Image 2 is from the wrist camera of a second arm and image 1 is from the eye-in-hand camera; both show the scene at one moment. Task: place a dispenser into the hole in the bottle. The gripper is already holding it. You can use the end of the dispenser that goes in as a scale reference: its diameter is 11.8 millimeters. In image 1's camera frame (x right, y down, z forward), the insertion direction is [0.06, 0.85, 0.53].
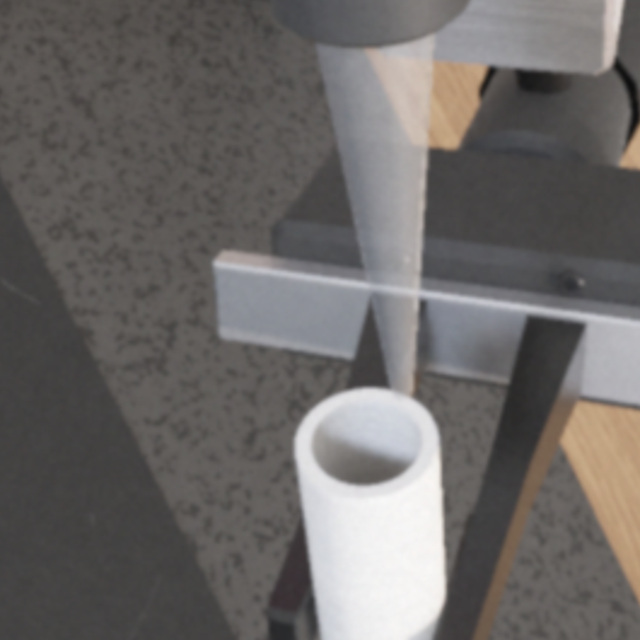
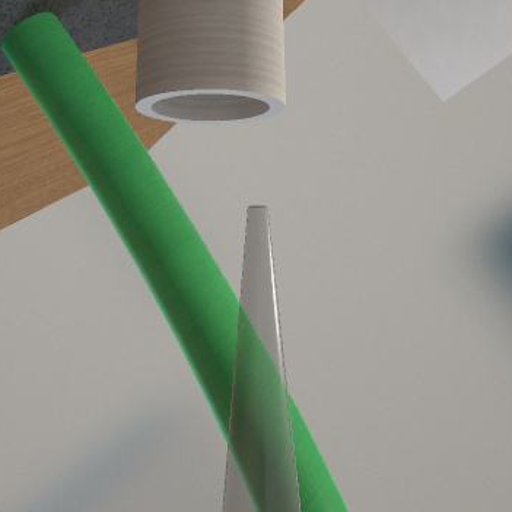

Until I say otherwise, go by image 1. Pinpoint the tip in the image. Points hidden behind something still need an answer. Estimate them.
x=402, y=392
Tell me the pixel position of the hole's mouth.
x=366, y=441
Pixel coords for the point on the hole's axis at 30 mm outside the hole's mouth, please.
x=349, y=252
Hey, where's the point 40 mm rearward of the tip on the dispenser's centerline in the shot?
x=379, y=101
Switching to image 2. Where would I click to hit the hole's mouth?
x=210, y=108
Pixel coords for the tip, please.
x=257, y=206
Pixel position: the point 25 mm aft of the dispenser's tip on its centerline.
x=260, y=442
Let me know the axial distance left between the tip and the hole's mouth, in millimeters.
11.4 mm
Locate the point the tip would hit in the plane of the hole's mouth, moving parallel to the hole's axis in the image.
x=256, y=111
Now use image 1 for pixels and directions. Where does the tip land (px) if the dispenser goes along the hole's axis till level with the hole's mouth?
x=406, y=459
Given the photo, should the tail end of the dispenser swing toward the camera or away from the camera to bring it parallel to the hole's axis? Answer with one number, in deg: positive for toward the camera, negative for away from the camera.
-1
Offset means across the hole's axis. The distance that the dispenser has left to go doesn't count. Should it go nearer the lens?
No
